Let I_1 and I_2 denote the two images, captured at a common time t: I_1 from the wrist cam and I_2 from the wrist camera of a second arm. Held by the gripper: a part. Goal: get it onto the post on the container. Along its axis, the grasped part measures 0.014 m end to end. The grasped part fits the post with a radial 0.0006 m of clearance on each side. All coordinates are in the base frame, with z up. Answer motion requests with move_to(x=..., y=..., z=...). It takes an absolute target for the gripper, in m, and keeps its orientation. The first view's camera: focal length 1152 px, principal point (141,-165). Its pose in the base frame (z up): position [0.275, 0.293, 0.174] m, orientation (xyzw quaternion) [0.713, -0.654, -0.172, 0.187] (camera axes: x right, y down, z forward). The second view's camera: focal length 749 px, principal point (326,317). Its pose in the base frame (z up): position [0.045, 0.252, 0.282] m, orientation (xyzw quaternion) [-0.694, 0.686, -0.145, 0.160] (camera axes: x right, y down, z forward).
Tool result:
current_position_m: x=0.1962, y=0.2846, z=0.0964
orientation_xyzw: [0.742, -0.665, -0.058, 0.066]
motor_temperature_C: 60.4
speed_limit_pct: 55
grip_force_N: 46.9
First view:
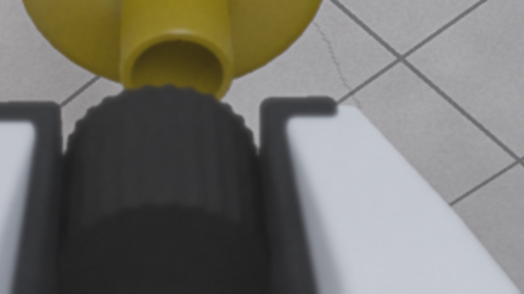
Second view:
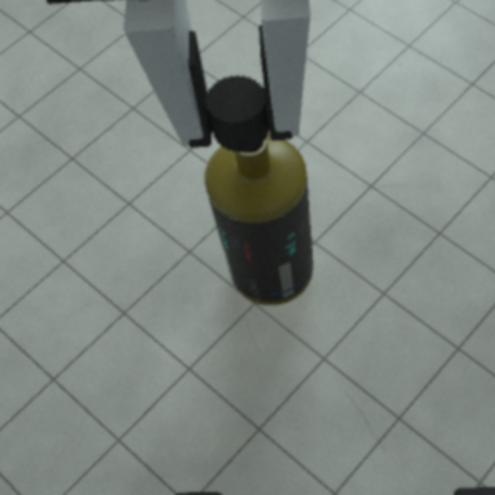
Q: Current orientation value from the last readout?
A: [0.742, -0.665, -0.058, 0.066]
